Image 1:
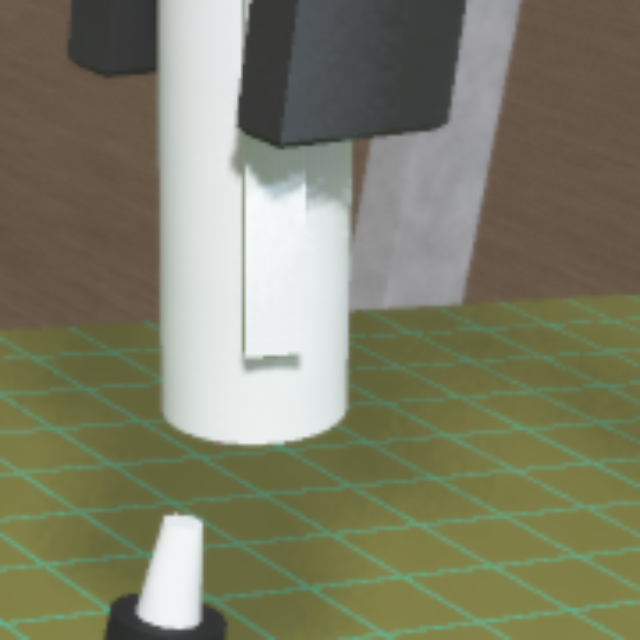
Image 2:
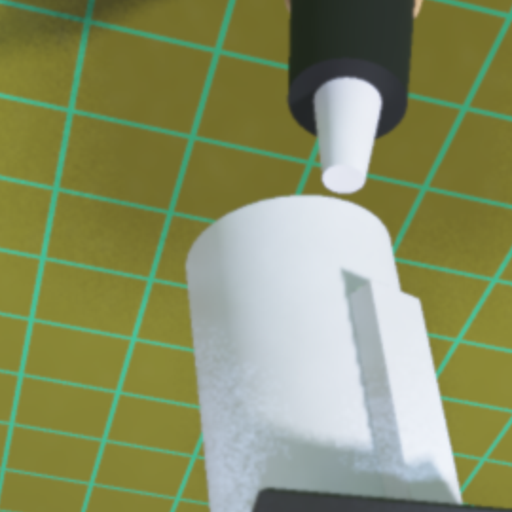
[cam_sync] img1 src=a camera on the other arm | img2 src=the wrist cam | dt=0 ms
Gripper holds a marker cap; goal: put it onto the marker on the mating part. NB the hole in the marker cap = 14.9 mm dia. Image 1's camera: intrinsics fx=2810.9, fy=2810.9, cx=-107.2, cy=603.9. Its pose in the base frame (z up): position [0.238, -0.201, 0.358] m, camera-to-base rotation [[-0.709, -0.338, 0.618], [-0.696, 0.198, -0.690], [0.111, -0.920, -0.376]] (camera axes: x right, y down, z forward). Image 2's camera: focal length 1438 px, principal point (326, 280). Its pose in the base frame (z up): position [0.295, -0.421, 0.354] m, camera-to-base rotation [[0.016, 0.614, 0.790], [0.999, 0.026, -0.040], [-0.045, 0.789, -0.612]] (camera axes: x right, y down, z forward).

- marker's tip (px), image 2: (343, 178)
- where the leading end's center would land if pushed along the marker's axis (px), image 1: (234, 523)
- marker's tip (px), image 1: (183, 521)
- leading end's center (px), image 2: (288, 258)
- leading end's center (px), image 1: (253, 408)
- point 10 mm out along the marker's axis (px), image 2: (339, 258)

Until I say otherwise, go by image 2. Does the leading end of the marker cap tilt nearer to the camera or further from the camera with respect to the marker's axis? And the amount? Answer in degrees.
2 degrees nearer

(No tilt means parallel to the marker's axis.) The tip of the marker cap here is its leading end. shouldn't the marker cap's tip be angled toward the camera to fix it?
no
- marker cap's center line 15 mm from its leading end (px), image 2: (309, 398)
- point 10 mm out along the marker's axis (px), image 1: (198, 431)
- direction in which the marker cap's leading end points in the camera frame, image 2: [-0.14, -0.81, 0.57]
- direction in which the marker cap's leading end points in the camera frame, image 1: [0.05, 0.89, 0.46]

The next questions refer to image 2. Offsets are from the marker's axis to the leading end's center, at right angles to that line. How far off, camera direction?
2.9 mm too close to the camera.
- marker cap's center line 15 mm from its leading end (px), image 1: (254, 271)

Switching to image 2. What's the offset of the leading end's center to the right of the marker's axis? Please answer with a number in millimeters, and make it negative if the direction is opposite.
-4.7

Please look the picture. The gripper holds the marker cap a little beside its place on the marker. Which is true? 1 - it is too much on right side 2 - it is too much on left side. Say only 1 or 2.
2
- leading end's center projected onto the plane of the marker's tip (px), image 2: (296, 156)
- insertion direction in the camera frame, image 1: [-0.11, 0.92, 0.38]

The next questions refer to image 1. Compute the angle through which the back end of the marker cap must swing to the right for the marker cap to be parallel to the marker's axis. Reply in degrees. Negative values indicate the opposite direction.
8

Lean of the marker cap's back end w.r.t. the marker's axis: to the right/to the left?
left
